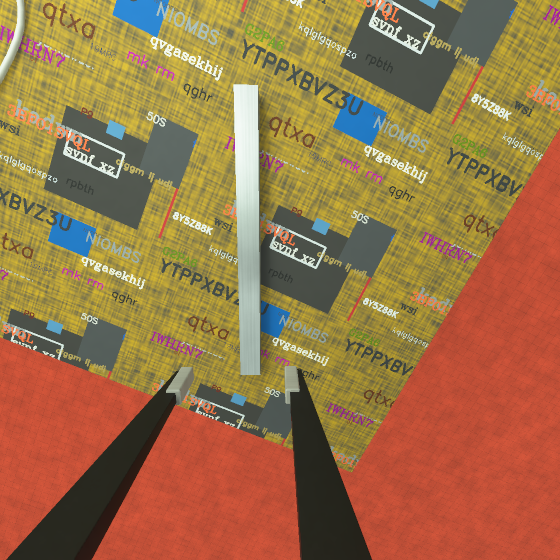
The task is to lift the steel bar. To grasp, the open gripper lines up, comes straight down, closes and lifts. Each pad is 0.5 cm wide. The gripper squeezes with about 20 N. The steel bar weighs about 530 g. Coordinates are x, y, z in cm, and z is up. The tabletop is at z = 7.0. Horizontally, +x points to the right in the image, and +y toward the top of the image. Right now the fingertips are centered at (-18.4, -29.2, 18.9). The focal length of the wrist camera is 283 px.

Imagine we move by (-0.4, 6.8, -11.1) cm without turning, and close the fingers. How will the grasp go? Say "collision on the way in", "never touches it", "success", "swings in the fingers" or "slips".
success

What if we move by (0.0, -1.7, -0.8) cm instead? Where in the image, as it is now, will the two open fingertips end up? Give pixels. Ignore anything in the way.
(199, 392) and (283, 391)

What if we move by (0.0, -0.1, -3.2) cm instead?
(209, 347) and (283, 346)
